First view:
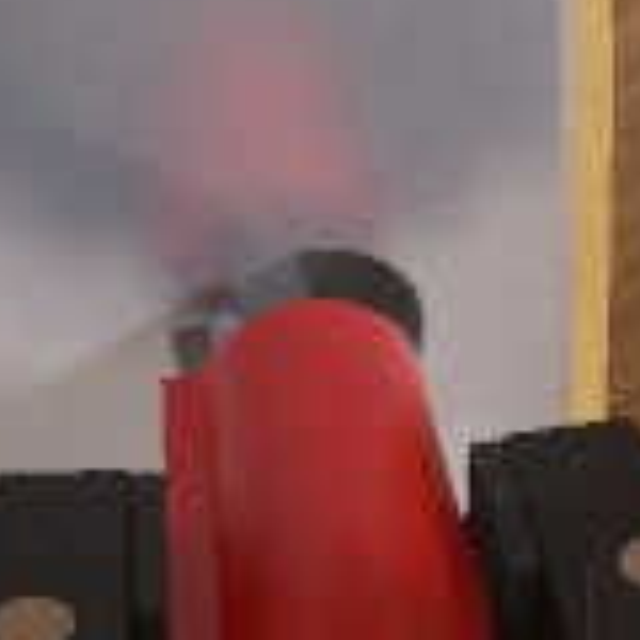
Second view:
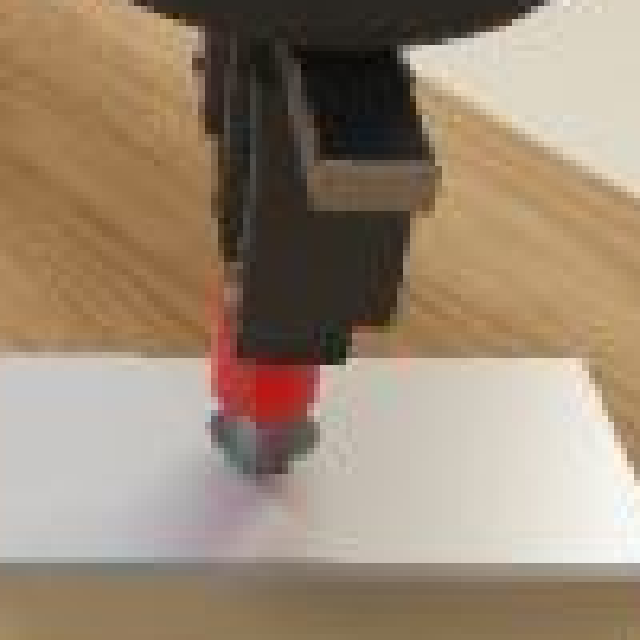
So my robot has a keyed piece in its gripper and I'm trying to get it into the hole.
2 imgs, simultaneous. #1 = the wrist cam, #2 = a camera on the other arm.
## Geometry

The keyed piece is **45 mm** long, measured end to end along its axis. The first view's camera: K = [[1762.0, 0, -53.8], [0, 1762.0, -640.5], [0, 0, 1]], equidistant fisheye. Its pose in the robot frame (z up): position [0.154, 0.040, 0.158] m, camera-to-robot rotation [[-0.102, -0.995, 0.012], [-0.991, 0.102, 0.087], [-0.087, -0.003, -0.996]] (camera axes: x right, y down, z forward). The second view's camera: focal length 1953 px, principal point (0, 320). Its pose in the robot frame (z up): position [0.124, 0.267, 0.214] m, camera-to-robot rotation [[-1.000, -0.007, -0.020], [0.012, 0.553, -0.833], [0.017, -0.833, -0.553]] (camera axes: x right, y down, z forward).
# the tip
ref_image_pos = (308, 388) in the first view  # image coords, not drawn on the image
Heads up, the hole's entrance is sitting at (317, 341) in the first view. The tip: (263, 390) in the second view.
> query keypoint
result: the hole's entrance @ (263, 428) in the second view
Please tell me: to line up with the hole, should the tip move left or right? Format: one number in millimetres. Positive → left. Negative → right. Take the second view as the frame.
-0.7
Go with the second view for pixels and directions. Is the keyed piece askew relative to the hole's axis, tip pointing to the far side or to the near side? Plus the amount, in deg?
0°
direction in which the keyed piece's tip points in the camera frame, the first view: [0.09, 0.00, 1.00]
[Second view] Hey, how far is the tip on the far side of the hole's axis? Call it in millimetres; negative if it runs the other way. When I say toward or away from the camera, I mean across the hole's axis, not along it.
-1.6
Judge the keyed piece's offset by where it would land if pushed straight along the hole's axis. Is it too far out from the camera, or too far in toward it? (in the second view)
Too far in toward the camera, 1.6 mm.
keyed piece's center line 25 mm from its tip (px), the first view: (345, 598)
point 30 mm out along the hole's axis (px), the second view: (282, 260)
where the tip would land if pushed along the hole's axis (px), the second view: (258, 434)
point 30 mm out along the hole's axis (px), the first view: (364, 577)
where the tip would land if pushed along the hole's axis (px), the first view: (298, 333)
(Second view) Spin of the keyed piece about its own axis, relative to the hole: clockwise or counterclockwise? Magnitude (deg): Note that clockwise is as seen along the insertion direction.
clockwise, 1°
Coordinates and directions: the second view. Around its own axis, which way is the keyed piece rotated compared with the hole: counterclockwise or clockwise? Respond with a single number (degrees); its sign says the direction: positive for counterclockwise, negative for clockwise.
-1
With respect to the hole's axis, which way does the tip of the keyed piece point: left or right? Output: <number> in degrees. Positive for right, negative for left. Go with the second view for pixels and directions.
0
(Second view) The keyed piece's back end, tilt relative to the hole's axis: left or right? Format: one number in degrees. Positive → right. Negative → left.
0
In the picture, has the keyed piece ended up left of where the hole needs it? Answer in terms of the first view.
Yes
